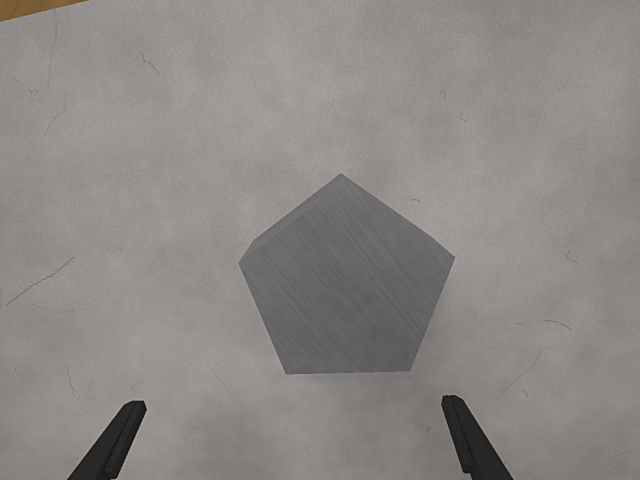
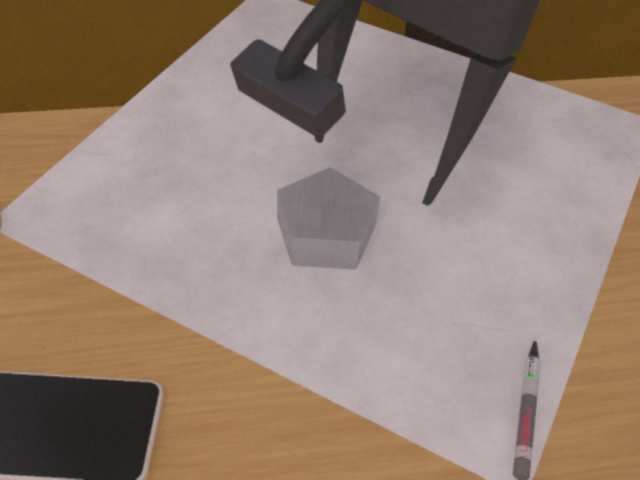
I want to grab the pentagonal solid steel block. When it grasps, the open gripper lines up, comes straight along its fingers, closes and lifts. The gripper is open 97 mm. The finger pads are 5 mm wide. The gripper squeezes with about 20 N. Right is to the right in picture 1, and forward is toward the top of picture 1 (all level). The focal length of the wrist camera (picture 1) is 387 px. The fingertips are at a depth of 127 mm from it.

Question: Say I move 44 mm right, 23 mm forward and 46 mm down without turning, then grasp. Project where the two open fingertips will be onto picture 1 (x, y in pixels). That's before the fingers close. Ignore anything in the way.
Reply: (290, 286) and (516, 282)

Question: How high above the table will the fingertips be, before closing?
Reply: 21 mm

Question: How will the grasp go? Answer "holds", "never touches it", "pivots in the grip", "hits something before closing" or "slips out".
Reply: hits something before closing

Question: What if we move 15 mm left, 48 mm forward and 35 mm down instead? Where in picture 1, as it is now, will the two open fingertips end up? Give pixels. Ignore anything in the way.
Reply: (132, 236) and (383, 231)

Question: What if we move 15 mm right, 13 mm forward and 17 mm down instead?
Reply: (205, 340) and (471, 336)

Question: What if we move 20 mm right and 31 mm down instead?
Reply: (227, 354) and (466, 350)

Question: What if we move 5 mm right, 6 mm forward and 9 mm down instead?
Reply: (170, 371) and (449, 366)

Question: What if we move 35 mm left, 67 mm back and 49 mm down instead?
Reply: (133, 455) and (330, 452)

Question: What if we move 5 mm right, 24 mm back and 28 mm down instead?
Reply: (193, 409) and (428, 405)

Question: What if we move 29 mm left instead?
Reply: (58, 404) and (353, 399)
